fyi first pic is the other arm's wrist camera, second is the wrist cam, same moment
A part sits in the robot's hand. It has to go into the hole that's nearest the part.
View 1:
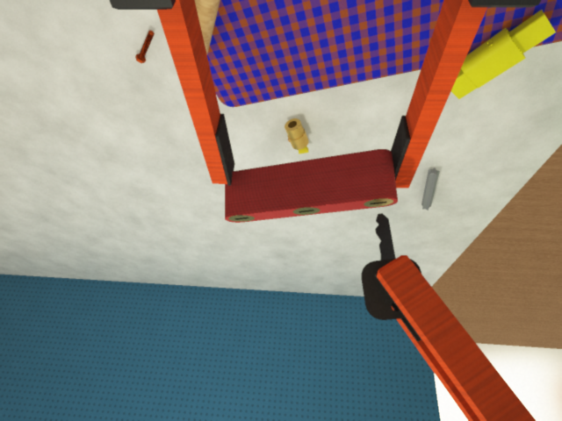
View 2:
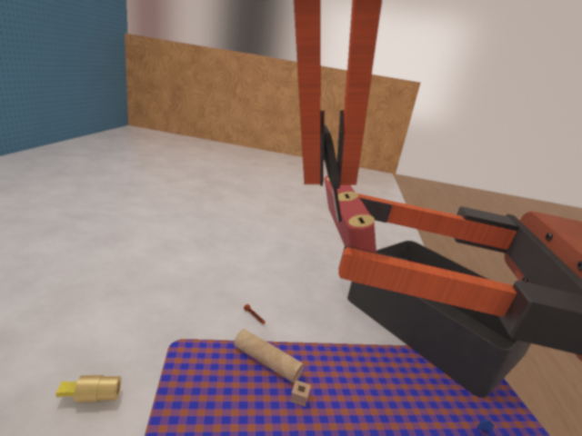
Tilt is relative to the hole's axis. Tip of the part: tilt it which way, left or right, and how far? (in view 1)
3° to the right
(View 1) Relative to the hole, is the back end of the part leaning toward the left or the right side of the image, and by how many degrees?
Toward the right side, 3 degrees
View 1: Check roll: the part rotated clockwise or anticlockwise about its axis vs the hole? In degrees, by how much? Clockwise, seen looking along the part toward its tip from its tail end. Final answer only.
clockwise, 2°
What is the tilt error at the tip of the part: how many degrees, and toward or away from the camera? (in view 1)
2° toward the camera
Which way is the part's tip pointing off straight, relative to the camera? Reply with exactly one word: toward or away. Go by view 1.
toward
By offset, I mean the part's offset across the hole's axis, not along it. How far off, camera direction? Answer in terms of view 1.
11 mm too far from the camera.
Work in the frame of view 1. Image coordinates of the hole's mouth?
[378, 202]
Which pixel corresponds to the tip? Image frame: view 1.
[379, 213]
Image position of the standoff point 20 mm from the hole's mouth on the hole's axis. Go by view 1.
[383, 247]
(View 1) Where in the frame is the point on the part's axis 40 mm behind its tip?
[395, 301]
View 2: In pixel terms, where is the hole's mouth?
[361, 220]
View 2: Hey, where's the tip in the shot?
[339, 221]
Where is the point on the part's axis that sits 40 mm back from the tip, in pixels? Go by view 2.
[327, 145]
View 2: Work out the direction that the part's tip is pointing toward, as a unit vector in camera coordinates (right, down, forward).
[0.20, 0.84, 0.51]
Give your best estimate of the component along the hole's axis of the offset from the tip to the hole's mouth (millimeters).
2 mm
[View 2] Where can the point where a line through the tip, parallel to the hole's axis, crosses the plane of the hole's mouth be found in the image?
[340, 225]
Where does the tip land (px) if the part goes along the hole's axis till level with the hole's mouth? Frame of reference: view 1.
[379, 209]
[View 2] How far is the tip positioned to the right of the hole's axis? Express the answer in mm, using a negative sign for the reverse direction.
-11
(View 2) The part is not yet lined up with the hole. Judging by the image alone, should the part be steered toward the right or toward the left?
Toward the right
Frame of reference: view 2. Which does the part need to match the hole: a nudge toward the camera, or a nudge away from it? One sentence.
It needs a nudge away from the camera.
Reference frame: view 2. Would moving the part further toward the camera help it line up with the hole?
No
